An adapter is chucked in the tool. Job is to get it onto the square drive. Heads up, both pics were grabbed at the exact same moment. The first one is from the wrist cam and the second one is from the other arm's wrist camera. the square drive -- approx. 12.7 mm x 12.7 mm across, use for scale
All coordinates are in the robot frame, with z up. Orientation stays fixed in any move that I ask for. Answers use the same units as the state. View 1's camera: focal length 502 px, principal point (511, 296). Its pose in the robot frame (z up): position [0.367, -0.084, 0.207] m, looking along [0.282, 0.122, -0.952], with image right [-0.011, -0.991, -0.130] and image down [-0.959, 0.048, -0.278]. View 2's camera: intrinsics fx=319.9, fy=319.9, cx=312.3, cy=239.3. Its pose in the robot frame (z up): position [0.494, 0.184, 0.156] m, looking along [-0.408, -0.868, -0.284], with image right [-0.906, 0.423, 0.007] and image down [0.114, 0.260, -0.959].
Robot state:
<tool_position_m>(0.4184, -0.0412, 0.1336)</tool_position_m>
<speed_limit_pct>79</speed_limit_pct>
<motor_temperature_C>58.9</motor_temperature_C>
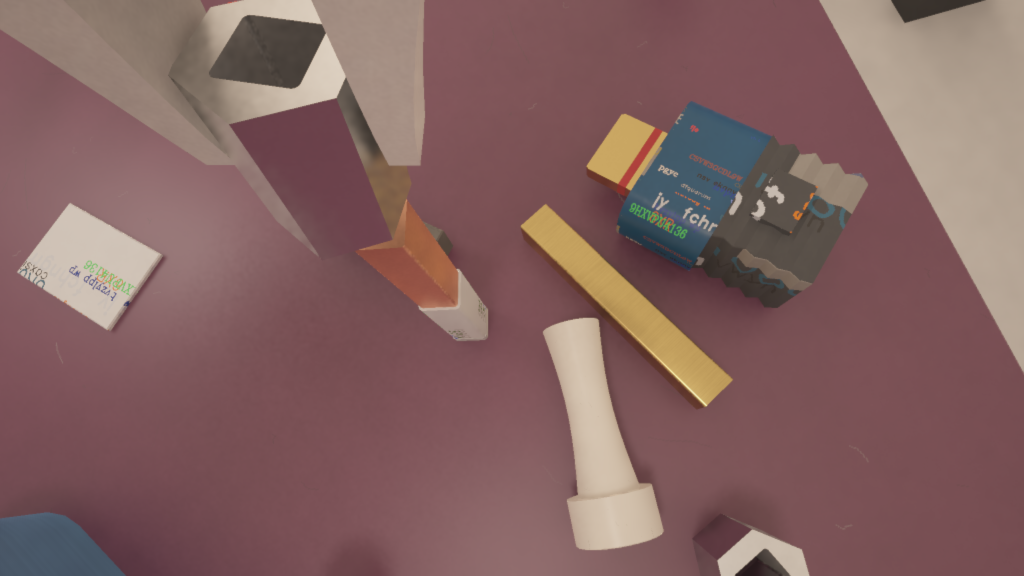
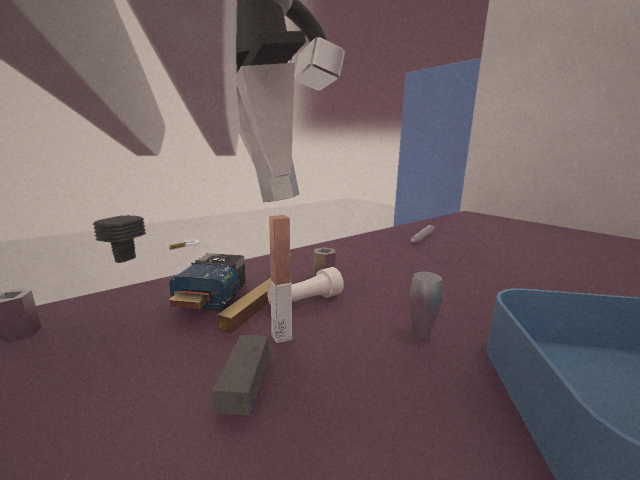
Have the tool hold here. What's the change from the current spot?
(0.0000, 0.0000, 0.0000)
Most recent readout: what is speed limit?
79%
